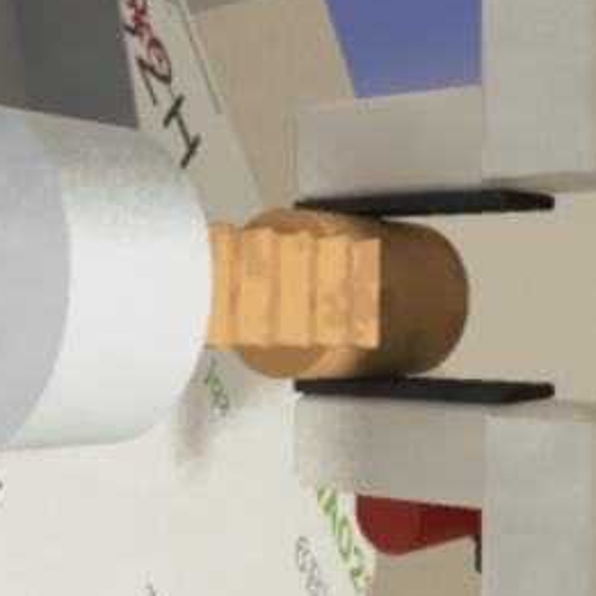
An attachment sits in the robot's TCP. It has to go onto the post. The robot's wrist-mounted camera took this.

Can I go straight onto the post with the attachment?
Not yet. Tilt the attachment's rear end 6° closer to the camera, pivoting on its leading end. Move the attachment 24.9 mm down in the image and 9.0 mm farther from the camera. Then slide it straight on.

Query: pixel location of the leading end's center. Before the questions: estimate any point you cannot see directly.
(409, 299)

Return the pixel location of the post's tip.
(387, 511)

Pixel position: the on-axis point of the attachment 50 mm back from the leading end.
(46, 282)

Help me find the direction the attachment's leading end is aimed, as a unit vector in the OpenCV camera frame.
[0.66, 0.03, 0.75]

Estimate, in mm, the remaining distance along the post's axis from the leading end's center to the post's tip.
4.7 mm

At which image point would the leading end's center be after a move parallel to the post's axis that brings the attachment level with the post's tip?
(430, 300)
